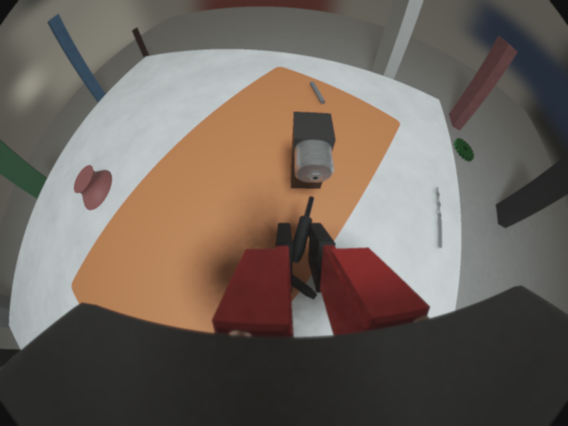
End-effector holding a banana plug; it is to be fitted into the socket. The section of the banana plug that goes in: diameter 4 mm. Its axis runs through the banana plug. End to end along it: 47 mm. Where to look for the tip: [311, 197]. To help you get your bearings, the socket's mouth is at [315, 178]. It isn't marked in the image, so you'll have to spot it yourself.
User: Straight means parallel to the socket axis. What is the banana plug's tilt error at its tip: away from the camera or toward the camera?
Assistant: The tip is off by 13° away from the camera.

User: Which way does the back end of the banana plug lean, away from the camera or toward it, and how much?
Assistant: Toward the camera, 13 degrees.

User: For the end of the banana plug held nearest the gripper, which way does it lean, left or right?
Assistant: left

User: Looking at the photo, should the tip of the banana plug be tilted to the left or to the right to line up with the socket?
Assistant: To the left.

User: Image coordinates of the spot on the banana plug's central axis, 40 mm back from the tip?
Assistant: [297, 250]

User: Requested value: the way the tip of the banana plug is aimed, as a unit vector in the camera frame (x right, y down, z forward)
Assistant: [0.27, -0.82, 0.51]

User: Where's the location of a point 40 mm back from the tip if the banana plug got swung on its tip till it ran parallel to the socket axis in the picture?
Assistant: [313, 255]

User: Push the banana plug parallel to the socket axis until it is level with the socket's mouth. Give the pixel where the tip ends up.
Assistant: [310, 178]

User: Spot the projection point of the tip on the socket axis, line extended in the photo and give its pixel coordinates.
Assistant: [316, 196]

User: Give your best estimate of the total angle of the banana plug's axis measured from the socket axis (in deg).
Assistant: 18°
